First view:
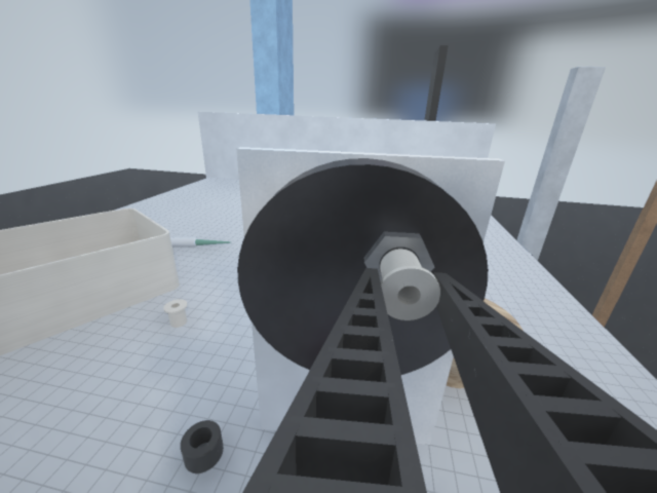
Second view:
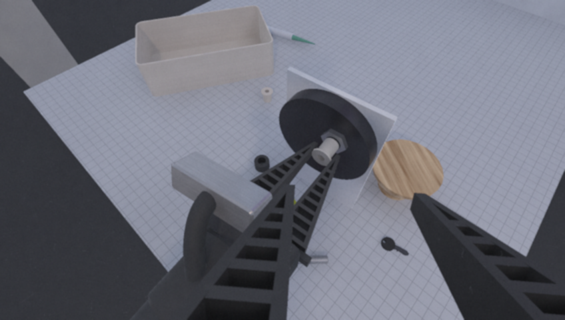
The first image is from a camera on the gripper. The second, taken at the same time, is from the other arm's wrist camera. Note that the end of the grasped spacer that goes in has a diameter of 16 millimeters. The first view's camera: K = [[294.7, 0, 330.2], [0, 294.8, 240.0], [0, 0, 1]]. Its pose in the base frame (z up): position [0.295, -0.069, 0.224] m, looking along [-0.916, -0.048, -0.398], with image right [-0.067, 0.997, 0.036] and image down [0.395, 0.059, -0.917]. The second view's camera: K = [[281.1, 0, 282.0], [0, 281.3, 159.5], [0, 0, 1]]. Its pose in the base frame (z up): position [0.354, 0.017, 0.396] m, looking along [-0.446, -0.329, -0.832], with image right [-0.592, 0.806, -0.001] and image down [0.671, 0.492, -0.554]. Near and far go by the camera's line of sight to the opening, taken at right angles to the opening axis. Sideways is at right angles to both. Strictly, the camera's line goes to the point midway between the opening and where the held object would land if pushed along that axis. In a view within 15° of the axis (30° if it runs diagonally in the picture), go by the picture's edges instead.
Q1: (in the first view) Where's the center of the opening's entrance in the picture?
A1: (399, 265)

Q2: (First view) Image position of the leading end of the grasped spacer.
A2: (399, 266)

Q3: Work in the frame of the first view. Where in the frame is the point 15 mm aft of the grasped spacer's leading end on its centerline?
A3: (405, 285)

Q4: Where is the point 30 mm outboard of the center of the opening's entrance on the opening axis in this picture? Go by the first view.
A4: (412, 307)

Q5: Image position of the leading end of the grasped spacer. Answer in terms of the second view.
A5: (331, 143)

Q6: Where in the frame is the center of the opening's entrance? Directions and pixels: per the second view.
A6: (333, 142)

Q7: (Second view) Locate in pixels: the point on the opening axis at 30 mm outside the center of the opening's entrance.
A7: (317, 162)

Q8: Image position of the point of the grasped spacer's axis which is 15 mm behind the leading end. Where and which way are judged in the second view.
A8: (324, 153)

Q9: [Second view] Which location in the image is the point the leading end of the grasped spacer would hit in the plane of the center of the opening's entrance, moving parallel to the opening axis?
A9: (332, 142)

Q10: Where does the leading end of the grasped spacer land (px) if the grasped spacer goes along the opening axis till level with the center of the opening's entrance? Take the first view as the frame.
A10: (398, 264)
